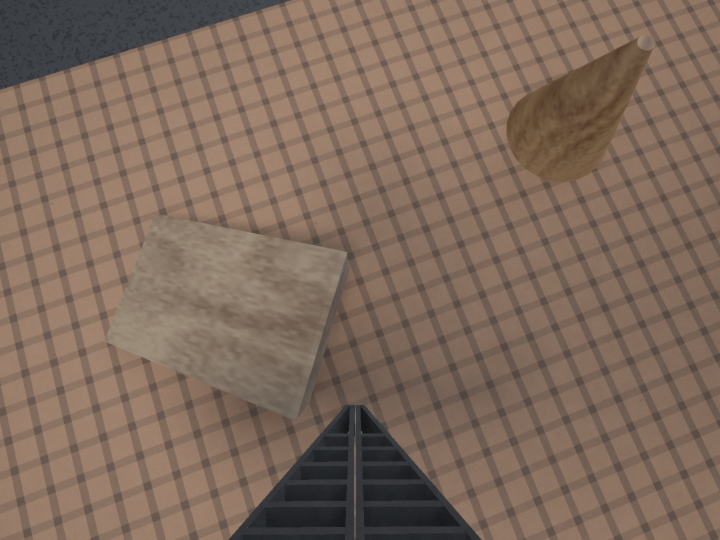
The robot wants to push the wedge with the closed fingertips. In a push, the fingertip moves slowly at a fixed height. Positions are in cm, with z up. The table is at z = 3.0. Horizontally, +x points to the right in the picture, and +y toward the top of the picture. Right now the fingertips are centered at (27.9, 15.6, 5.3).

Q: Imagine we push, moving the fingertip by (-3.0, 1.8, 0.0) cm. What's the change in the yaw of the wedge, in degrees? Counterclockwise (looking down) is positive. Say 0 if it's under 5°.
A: -12
